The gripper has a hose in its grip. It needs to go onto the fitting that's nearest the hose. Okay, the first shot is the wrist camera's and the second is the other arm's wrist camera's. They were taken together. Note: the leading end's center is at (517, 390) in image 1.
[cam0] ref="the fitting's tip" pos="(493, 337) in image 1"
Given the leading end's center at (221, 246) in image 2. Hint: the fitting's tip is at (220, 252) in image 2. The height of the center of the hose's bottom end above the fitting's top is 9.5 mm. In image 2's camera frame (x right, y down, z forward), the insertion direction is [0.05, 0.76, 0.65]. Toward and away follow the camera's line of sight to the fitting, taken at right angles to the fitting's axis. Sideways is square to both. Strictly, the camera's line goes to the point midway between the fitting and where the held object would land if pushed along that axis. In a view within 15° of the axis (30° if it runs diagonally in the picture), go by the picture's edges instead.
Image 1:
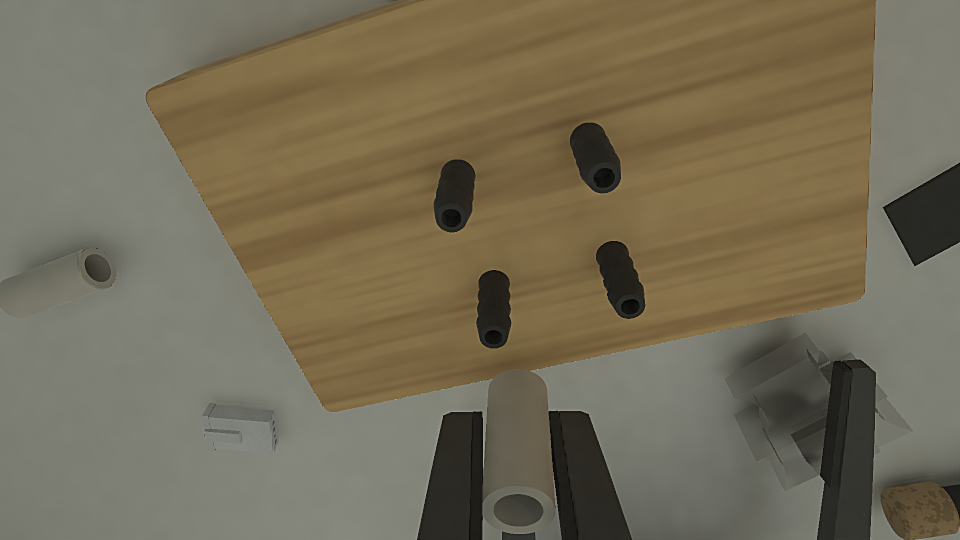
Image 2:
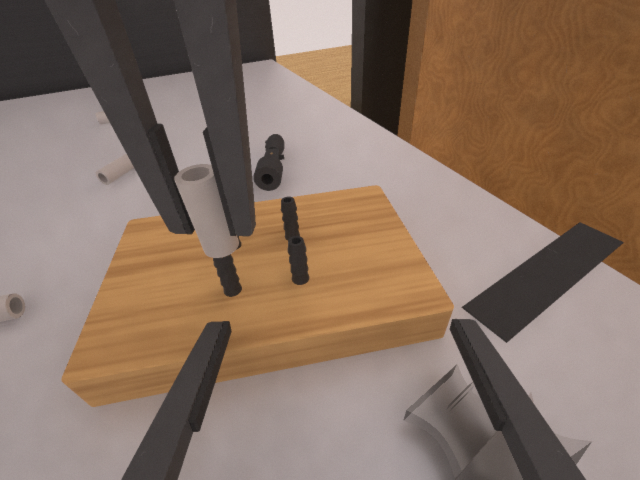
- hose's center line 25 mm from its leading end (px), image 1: (518, 489)
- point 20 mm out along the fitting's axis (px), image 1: (493, 401)
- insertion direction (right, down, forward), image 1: [0.03, -0.51, 0.86]
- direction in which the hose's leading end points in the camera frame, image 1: [0.05, -0.51, 0.86]
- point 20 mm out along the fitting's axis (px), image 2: (206, 210)
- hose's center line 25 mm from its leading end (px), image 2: (200, 186)
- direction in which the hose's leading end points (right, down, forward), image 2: [0.07, 0.76, 0.65]
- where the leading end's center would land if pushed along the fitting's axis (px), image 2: (227, 265)
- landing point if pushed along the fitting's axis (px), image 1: (516, 361)
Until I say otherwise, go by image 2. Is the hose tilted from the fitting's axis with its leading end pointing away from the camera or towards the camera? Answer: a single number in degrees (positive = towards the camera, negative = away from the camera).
0.7
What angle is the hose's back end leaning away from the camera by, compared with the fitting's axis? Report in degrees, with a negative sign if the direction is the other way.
0.7
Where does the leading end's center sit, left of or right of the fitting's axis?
right
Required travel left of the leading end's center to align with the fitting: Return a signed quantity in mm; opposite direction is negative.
1.1
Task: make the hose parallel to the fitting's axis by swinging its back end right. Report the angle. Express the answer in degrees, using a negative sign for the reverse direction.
1.4
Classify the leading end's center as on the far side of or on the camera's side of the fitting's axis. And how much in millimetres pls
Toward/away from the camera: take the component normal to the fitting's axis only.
camera's side, 8.5 mm
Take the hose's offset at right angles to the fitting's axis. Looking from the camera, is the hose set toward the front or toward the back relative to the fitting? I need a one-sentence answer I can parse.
It is set toward the front.
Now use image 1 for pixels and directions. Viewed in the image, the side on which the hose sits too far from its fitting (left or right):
Right
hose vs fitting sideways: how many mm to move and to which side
4.9 mm, left
